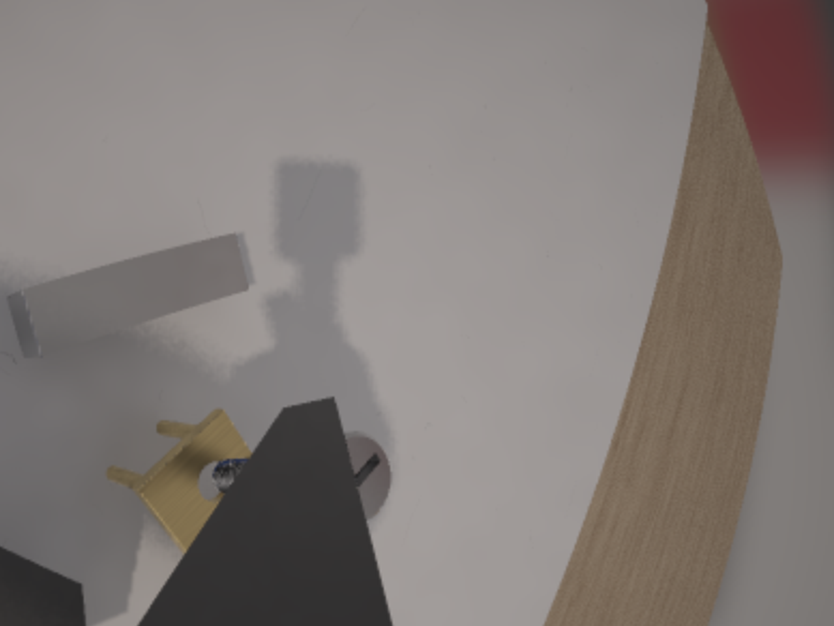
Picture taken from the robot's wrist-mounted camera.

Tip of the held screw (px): (227, 476)
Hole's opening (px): (216, 482)
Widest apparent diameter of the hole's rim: 41 px
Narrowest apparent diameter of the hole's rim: 34 px
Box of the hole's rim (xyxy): [198, 461, 233, 502]
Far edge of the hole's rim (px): (232, 486)
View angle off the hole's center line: 33°
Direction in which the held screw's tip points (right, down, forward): [-0.59, 0.03, 0.81]
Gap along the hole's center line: 0.8 mm
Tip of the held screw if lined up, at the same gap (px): (217, 482)
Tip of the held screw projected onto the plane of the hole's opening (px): (225, 476)
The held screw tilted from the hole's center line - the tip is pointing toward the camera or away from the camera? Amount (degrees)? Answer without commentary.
Away, 6°
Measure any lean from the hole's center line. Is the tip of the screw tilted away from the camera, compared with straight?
Yes
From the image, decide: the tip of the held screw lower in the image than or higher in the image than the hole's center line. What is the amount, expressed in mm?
Higher, 2.3 mm
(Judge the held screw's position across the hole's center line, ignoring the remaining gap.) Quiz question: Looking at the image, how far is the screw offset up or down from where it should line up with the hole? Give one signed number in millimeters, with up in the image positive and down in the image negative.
+2.3 mm
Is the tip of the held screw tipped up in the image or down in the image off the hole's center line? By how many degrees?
Down, 6°
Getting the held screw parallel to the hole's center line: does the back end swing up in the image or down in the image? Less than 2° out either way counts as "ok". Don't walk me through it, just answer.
Down
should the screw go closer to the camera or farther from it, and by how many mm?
closer to the camera, 2.6 mm
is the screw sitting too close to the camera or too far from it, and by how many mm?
too far from the camera, 2.6 mm
